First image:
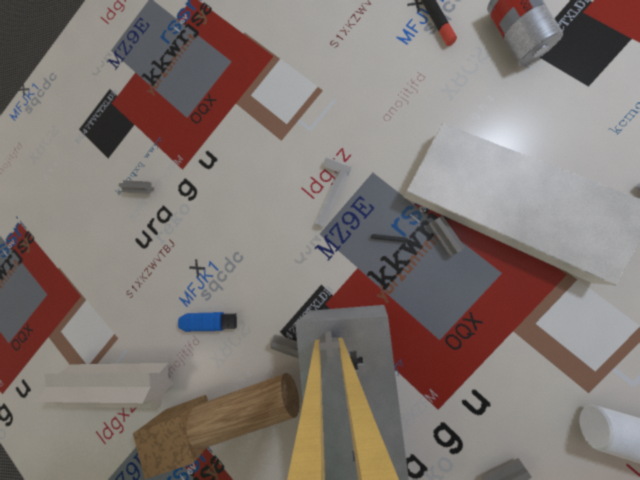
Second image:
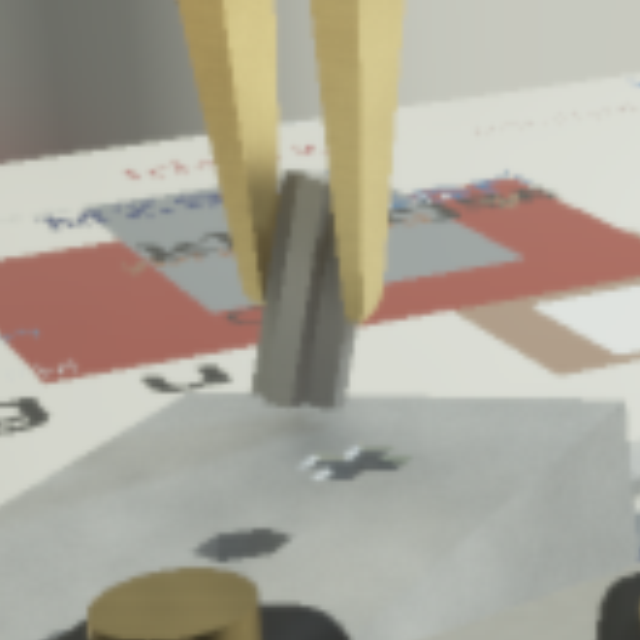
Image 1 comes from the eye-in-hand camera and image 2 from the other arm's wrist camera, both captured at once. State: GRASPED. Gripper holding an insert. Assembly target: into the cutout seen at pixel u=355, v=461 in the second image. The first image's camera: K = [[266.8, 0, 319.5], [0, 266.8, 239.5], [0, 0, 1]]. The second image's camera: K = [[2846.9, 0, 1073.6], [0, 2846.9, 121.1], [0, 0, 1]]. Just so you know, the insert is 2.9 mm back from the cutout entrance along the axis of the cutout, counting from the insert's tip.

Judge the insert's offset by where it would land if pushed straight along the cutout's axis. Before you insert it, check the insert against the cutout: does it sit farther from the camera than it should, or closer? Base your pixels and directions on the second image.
Farther
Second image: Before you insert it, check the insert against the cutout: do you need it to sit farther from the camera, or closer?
Closer
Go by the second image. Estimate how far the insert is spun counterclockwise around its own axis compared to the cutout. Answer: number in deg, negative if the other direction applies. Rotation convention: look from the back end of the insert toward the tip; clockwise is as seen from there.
0
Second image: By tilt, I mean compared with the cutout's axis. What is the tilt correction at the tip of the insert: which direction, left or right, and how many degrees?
Right, 14°
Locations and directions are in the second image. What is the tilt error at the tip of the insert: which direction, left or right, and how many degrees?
Left, 14°
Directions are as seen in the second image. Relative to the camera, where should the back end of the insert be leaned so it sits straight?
Toward the camera
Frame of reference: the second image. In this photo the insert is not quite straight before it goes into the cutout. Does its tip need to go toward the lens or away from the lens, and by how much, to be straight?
Away from the lens, 5°
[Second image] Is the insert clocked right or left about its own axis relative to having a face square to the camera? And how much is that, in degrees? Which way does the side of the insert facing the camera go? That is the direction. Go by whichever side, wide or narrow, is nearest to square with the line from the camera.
left, 24°
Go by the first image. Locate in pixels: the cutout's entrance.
[353, 361]
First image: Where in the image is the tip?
[328, 340]
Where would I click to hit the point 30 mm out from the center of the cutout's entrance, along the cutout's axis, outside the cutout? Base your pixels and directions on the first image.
[350, 382]
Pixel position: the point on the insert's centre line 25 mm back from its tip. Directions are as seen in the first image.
[329, 345]
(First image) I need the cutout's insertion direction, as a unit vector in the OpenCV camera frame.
[0.18, 0.07, 0.98]
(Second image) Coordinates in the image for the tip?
[297, 400]
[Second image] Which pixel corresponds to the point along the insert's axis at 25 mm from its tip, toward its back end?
[328, 199]
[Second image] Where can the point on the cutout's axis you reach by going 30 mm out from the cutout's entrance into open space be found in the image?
[330, 212]
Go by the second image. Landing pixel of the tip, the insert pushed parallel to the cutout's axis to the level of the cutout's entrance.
[300, 423]
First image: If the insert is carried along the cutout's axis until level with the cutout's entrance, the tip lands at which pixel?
[329, 339]
